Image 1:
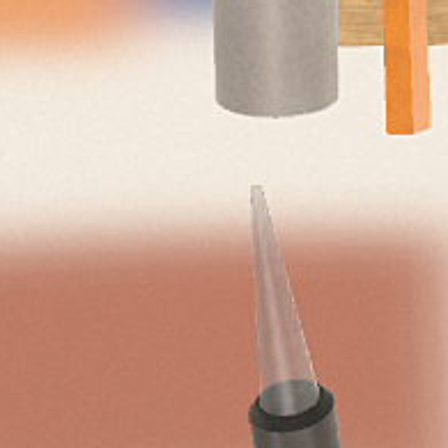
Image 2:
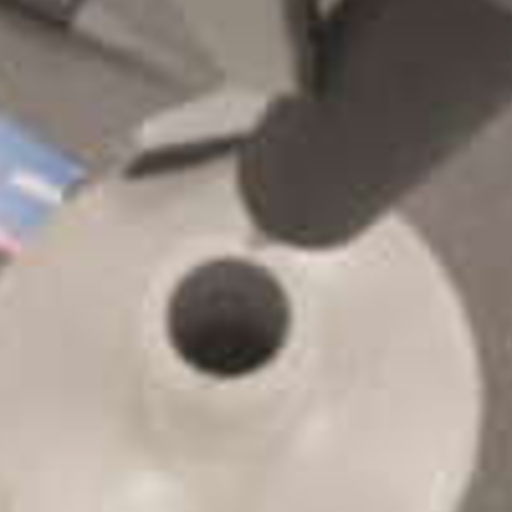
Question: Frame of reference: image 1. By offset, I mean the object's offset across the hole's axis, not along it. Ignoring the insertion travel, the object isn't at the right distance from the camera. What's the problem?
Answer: It's too close to the camera.

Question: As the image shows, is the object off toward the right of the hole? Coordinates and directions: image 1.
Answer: No

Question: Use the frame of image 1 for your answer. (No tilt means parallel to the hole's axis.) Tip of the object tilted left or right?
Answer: Left

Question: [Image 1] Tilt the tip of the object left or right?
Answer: Right

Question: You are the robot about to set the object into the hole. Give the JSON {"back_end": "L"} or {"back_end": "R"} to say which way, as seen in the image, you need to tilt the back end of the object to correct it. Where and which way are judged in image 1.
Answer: {"back_end": "L"}

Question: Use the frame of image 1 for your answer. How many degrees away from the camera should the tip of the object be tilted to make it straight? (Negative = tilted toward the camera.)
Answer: -5°

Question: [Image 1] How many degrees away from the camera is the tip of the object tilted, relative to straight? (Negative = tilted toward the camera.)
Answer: 5°

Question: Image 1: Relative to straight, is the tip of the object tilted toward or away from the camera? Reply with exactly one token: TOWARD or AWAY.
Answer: AWAY
